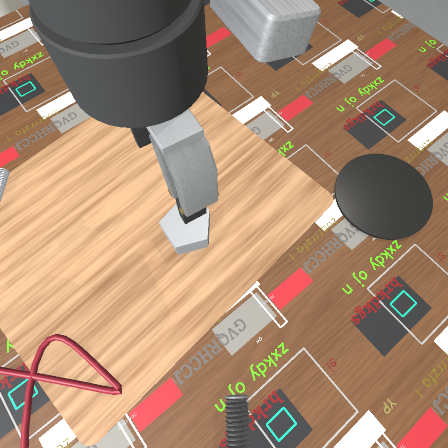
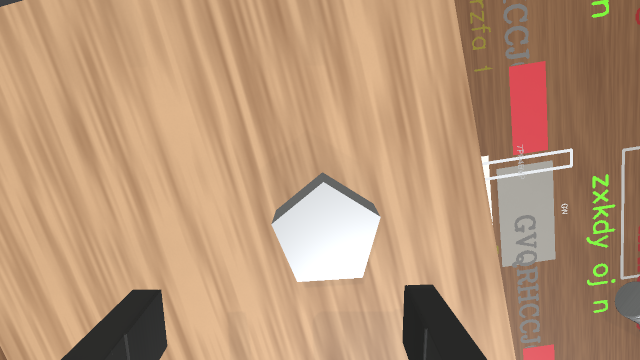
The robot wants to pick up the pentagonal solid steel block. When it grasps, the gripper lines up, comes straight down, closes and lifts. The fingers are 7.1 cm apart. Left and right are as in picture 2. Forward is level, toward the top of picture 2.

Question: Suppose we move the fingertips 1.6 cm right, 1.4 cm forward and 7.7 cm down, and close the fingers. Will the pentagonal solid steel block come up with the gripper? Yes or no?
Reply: Yes

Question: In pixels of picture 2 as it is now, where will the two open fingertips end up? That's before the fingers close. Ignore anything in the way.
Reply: (254, 202) and (401, 200)
